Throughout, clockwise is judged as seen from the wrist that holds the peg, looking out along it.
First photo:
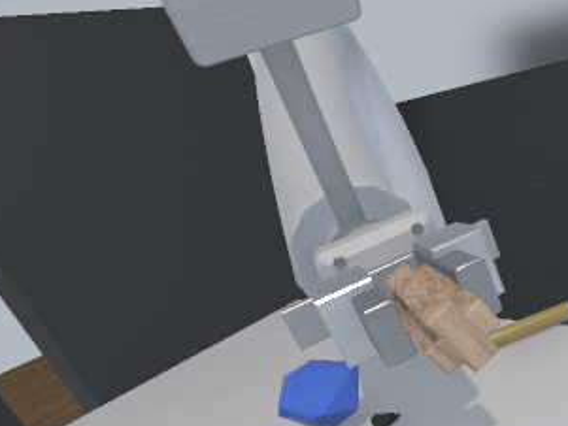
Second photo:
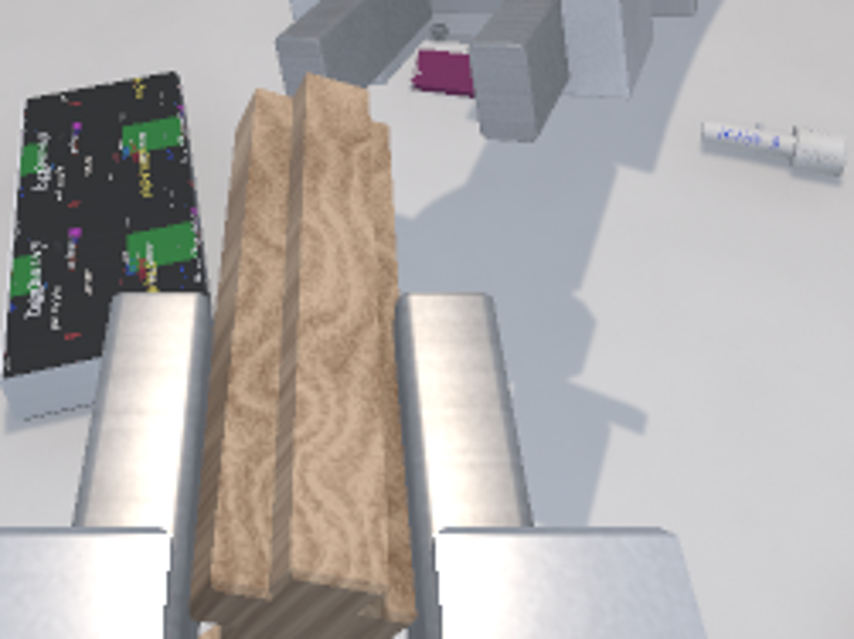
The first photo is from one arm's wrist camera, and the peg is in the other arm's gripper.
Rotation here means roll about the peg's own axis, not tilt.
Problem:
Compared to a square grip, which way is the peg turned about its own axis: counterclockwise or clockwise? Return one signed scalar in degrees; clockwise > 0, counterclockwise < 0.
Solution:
21
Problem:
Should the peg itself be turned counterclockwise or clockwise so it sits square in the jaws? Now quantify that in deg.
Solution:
21° counterclockwise
